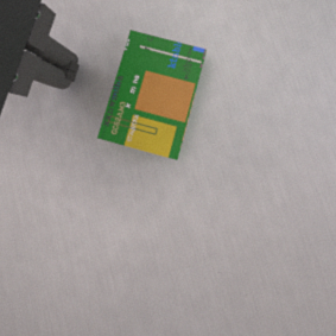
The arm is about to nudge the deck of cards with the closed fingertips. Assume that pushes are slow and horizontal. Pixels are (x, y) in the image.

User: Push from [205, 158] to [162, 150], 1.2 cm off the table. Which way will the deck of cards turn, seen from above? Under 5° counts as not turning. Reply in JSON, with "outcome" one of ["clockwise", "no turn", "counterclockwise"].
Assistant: {"outcome": "clockwise"}
